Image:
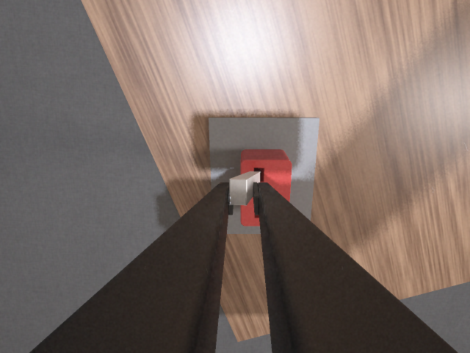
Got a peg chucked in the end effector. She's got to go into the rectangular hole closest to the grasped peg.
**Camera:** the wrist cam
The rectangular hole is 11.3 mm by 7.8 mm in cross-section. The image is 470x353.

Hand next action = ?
Swing the peg's tail end 5° right and 16° away from the camera, pivoting on its tip. Shift the peg 3.2 mm right and 2.2 mm away from the camera. Then slide it straight in.
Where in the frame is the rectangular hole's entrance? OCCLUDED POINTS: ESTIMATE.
(258, 175)
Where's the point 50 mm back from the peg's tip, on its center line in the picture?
(246, 185)
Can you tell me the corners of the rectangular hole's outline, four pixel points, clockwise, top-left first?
(253, 167), (264, 168), (263, 182), (253, 182)
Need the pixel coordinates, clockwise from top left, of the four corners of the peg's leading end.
(249, 171), (260, 171), (259, 187), (249, 186)
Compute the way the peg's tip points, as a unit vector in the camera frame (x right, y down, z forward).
[0.13, -0.05, 0.99]
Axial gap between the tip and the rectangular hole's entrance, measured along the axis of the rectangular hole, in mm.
14.0 mm
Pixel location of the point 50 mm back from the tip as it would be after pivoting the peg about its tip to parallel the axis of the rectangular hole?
(258, 210)
